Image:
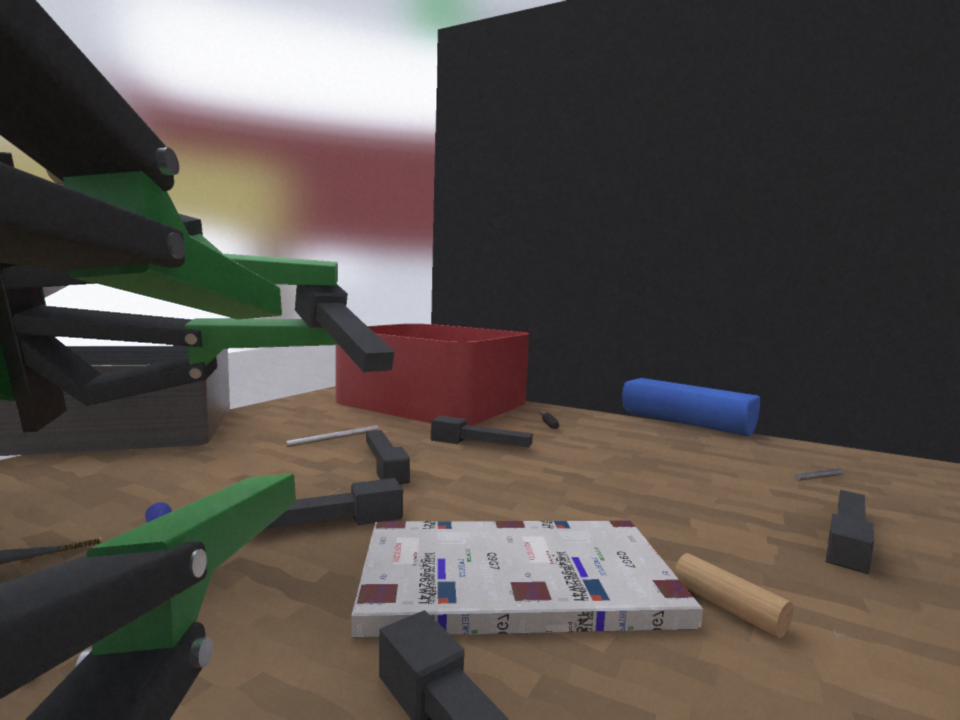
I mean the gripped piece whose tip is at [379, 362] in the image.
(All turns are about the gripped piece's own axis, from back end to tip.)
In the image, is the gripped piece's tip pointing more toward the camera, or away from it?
toward
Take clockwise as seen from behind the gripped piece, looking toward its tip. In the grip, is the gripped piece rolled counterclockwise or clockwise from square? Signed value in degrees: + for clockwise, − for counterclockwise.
-5
